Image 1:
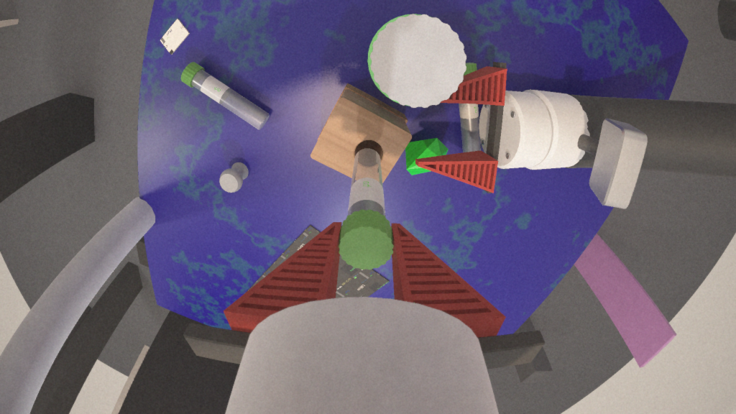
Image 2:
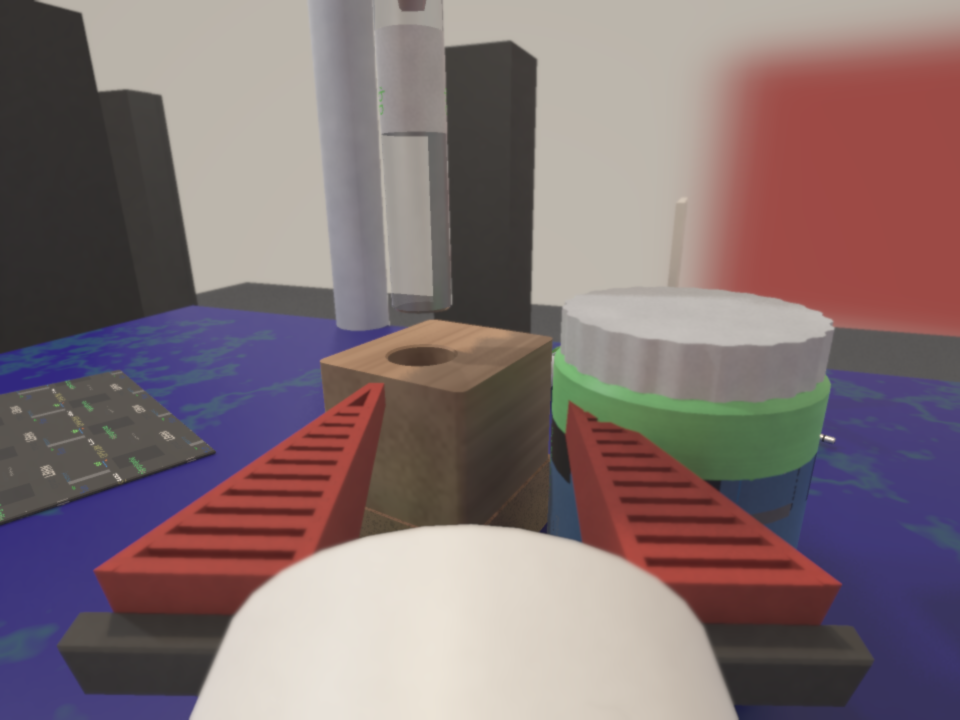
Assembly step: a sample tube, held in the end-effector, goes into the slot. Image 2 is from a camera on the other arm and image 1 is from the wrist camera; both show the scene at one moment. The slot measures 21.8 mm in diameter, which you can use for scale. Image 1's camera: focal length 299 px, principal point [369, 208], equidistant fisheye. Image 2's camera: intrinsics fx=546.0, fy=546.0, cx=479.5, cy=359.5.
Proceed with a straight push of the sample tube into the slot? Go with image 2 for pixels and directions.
Yes. It's lined up and straight, so slide it straight in.
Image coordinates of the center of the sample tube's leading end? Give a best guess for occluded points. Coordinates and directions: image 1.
[367, 160]
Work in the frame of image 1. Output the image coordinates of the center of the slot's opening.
[368, 153]
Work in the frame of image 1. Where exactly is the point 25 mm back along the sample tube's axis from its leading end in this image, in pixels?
[367, 174]
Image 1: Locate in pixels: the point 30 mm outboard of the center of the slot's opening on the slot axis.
[368, 168]
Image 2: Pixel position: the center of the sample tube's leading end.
[422, 307]
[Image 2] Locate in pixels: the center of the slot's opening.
[421, 354]
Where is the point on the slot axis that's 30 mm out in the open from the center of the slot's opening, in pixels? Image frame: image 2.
[417, 260]
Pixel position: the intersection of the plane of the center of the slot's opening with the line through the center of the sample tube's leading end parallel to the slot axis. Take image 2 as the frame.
[424, 353]
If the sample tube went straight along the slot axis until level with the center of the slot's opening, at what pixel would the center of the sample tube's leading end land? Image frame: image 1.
[367, 153]
